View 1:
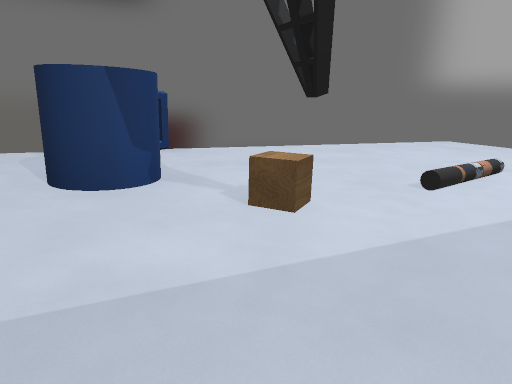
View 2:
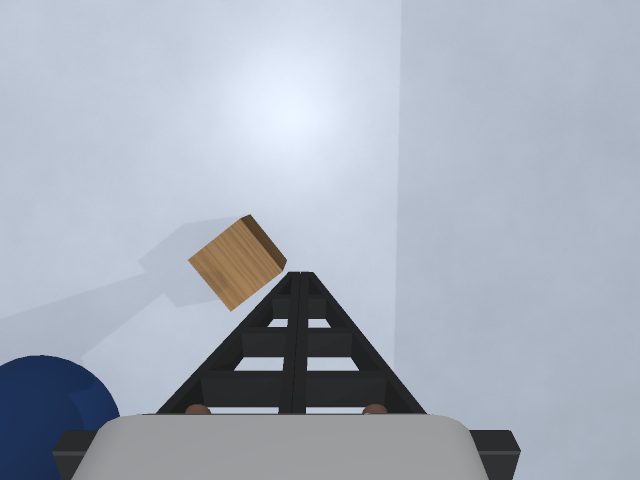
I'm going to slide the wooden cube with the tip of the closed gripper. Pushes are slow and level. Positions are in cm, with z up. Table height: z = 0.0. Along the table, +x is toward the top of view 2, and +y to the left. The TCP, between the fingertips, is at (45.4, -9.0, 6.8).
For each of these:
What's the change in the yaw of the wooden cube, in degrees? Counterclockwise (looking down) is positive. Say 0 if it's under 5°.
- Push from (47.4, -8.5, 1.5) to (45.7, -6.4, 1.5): 0
